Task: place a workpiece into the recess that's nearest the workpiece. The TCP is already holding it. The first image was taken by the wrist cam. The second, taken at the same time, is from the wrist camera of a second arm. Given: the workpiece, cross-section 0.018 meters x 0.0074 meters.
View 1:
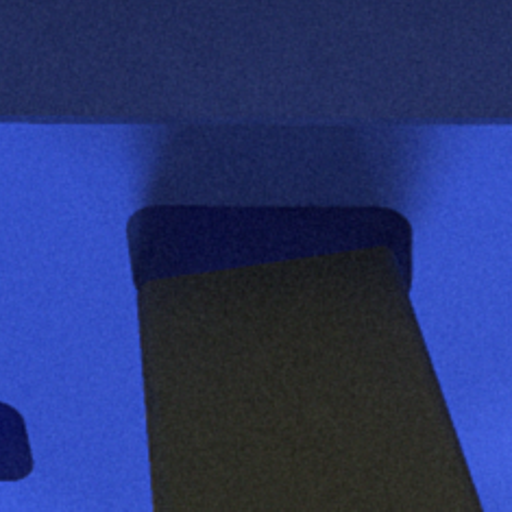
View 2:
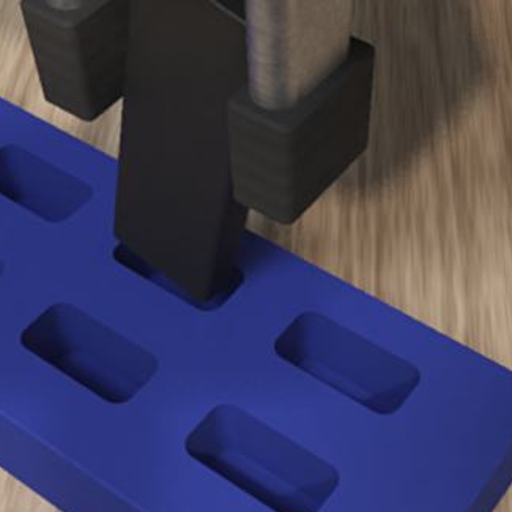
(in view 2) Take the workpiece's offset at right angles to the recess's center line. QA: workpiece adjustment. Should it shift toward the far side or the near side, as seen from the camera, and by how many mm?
Far side, 0.8 mm
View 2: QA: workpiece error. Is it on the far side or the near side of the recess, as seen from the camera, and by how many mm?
Near side, 0.8 mm
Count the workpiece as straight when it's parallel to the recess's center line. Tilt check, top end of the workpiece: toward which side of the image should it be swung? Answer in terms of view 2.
Left
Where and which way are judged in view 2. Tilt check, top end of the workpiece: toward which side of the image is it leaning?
Right
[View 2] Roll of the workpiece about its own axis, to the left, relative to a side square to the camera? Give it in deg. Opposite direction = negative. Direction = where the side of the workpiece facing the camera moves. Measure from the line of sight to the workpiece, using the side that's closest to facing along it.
+32
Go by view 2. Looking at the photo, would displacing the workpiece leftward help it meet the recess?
No
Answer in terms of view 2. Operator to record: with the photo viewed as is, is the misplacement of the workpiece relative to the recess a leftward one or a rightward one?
Leftward
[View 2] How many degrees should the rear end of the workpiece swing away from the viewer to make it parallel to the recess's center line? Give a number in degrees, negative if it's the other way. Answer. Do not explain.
+8
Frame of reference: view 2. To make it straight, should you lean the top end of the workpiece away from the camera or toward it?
away
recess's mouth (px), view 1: (270, 258)
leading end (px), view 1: (269, 301)
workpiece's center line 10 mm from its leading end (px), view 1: (292, 410)
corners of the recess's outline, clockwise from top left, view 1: (122, 204), (413, 206), (411, 309), (136, 306)
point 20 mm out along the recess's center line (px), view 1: (242, 497)
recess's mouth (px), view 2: (178, 265)
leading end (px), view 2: (172, 254)
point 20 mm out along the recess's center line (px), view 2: (164, 164)
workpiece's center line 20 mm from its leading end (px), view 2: (186, 165)
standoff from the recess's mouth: 3.3 mm
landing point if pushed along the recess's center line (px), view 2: (174, 269)
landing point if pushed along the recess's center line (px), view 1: (273, 268)
